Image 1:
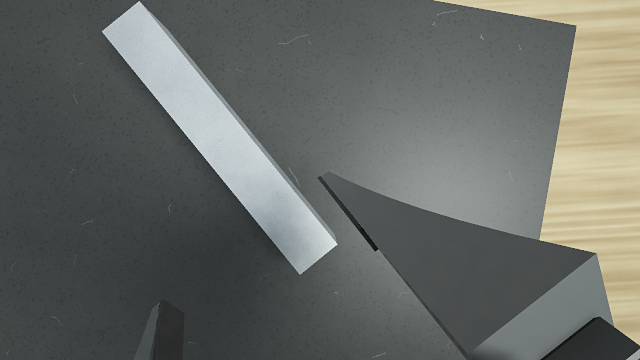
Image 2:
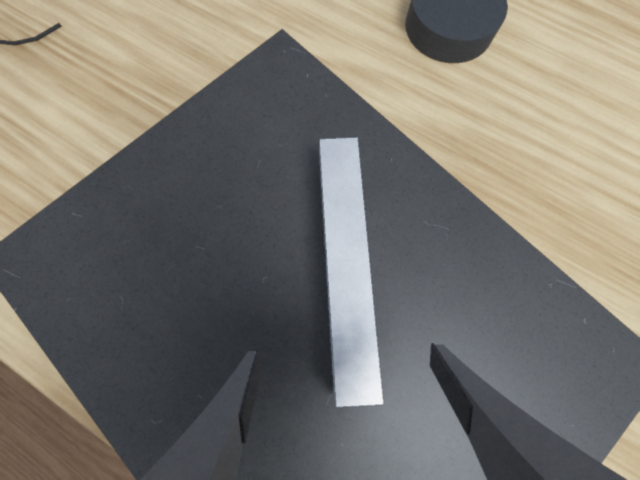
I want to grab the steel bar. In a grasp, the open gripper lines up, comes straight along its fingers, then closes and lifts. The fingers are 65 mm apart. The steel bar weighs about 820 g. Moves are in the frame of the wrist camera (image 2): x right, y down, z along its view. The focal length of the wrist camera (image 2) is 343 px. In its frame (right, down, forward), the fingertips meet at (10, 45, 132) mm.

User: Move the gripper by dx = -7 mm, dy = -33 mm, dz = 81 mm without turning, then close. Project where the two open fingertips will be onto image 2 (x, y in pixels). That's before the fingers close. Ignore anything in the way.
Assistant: (271, 261) and (376, 258)

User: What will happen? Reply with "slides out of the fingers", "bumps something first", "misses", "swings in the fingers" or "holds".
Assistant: holds
